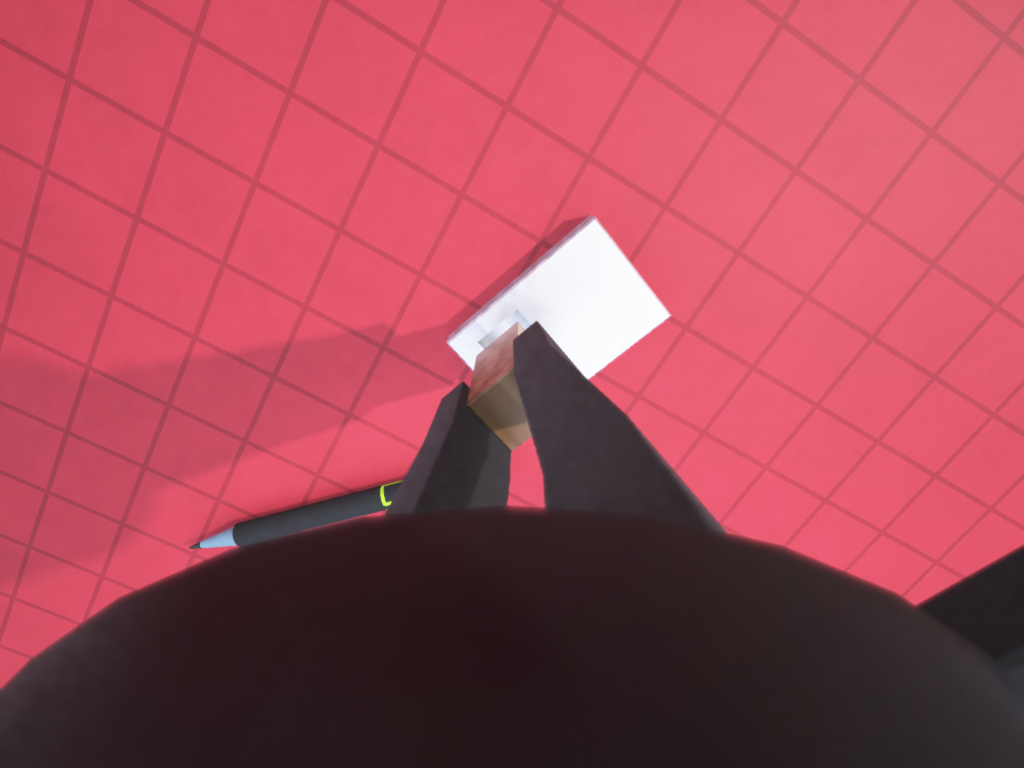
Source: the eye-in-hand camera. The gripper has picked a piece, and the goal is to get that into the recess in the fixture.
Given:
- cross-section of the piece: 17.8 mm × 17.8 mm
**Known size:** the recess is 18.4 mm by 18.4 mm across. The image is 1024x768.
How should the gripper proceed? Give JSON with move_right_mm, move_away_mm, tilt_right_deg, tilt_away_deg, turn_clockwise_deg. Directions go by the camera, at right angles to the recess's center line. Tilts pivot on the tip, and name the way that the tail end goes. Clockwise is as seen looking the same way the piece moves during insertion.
{"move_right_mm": 0.0, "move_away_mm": -0.3, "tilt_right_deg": 0, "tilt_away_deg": 0, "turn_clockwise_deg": 0}
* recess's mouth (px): (514,344)
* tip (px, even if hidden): (514,358)
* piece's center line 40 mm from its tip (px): (515,403)
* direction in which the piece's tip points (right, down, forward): [0.00, -0.34, 0.94]
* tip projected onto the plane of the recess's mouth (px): (514,345)
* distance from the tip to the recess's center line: 0.3 mm
